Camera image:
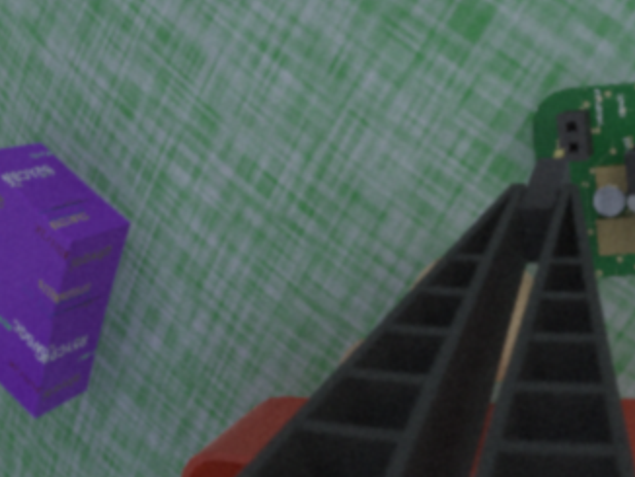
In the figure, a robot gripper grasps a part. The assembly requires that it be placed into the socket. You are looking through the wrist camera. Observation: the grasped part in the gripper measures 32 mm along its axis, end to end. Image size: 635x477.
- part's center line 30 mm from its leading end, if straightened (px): (531, 190)

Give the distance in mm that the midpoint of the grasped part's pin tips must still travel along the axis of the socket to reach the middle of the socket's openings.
Can't tell exactly from nearly end-on: roughly 16 to 36 mm. A side view would help.
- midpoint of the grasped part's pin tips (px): (561, 164)

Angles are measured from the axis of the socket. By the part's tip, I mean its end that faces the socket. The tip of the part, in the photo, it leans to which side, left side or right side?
left

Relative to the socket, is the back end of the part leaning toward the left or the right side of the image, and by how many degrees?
Toward the right side, 3 degrees

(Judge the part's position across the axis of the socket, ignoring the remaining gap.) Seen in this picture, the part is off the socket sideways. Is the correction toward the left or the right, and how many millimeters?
Toward the left, 2.1 mm

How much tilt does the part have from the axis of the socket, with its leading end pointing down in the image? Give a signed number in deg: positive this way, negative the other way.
-14

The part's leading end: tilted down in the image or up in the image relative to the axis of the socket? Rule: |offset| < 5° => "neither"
up
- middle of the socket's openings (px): (572, 137)
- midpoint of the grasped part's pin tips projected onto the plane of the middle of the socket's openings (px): (580, 147)

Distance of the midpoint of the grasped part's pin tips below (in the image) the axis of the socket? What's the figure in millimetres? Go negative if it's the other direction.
2.5

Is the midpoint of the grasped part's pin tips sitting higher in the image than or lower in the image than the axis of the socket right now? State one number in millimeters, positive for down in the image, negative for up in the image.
2.5
